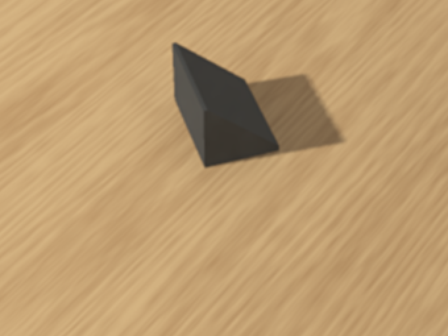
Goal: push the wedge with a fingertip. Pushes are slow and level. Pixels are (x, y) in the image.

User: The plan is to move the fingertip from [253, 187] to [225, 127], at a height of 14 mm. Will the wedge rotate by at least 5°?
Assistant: No.
